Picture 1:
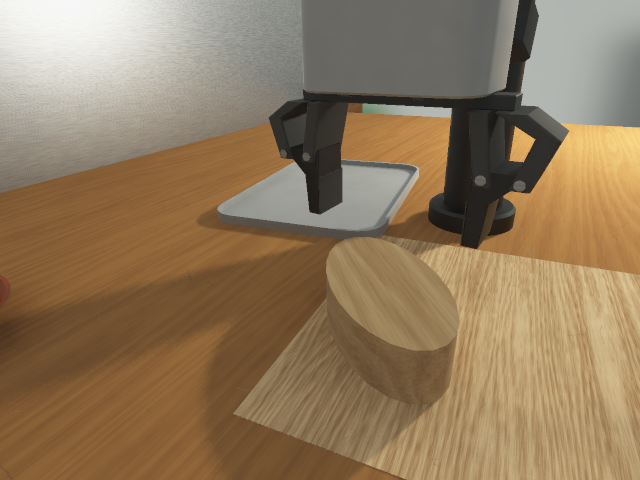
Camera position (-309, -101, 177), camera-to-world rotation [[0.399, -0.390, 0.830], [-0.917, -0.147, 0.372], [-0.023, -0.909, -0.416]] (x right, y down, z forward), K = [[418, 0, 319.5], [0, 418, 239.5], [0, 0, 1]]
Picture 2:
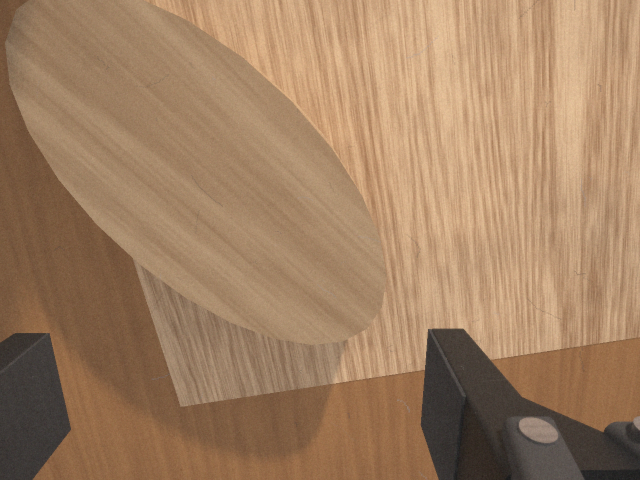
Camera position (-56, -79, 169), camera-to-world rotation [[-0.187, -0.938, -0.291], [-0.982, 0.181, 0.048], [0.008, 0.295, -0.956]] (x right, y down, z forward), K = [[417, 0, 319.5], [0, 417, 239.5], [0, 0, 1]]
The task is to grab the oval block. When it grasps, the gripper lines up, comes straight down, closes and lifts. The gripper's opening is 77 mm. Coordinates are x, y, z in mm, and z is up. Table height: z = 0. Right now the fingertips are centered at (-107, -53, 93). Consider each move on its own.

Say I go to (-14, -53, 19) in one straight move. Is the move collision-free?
No

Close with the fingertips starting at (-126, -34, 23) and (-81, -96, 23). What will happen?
It's held firmly, and lifts cleanly.

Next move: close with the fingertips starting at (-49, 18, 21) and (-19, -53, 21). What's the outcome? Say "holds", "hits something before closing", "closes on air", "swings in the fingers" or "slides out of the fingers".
holds

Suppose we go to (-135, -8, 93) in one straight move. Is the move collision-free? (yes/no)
yes

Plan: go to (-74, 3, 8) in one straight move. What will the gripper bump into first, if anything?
The oval block

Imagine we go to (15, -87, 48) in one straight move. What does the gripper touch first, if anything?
Nothing

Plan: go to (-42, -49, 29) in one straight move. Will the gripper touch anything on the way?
Yes.
